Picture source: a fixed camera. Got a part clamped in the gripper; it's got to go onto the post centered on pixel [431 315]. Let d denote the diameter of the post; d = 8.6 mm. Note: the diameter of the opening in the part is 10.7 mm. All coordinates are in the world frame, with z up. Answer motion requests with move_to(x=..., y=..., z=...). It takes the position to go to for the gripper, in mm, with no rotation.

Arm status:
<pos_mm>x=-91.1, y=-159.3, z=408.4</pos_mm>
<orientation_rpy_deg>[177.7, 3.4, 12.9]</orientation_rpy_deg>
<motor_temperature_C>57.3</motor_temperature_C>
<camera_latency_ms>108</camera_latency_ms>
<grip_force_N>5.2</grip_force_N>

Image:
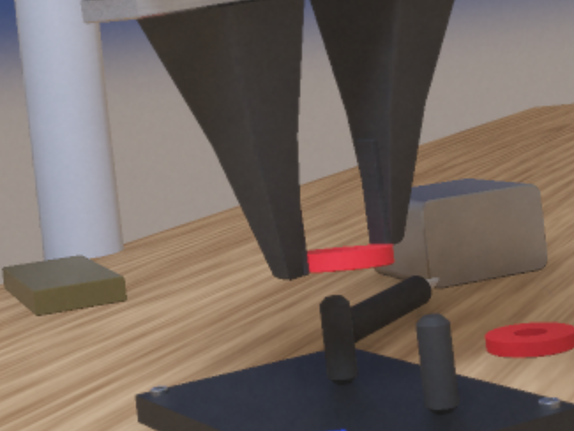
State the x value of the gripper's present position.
-91.1 mm
